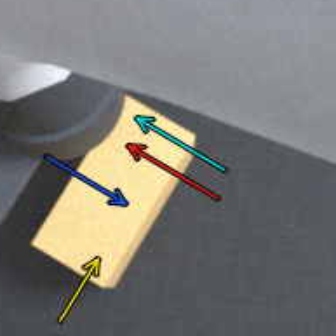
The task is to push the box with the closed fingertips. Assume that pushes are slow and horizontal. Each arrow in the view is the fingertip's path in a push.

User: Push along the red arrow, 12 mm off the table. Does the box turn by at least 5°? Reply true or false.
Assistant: true
